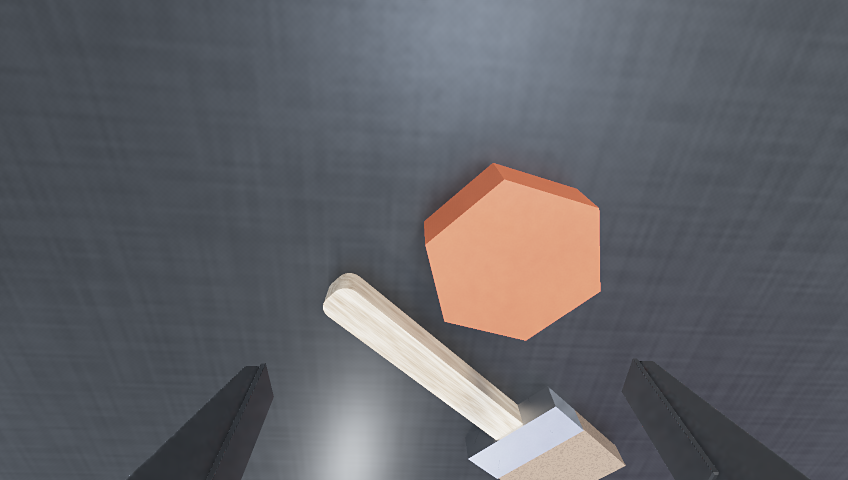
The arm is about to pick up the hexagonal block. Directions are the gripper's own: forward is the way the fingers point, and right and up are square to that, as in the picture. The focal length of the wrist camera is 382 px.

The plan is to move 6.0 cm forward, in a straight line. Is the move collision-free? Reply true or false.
false

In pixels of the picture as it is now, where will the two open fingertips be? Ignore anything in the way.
[319, 265] and [554, 264]

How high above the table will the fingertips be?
1.0 cm
